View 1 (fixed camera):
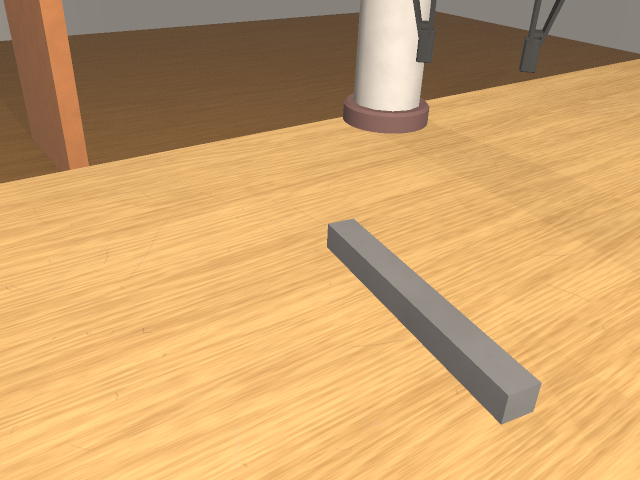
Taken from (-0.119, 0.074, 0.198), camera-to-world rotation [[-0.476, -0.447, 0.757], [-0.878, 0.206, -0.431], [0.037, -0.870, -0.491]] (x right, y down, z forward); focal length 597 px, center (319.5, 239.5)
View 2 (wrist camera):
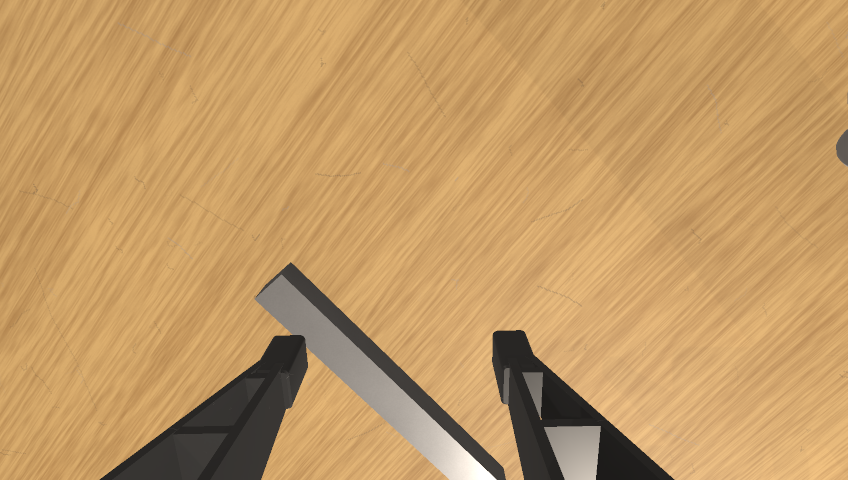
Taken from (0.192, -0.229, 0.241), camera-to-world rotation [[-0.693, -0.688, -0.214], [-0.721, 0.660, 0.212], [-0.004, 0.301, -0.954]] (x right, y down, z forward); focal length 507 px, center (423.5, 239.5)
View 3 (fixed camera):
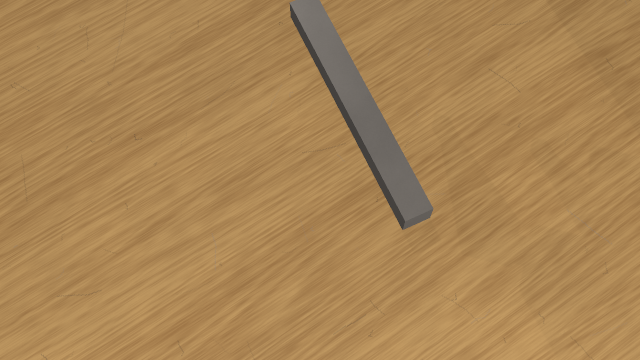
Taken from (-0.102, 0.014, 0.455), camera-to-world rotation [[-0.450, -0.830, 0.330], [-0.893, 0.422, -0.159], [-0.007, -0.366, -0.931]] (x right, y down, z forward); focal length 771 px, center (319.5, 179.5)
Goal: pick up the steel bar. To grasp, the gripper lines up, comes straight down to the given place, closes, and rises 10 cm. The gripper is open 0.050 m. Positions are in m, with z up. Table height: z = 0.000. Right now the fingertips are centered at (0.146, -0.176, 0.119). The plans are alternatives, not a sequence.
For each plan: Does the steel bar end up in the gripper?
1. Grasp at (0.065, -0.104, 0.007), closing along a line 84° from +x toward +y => Yes
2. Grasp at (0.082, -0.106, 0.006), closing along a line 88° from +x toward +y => Yes
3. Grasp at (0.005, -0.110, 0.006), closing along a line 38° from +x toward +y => No
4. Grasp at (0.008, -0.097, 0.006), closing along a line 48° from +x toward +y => No
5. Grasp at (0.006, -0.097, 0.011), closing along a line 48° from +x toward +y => No
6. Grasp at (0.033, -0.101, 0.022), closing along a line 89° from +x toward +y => No
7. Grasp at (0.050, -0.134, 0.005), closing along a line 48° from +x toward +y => No
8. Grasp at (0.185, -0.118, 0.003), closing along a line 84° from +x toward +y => No
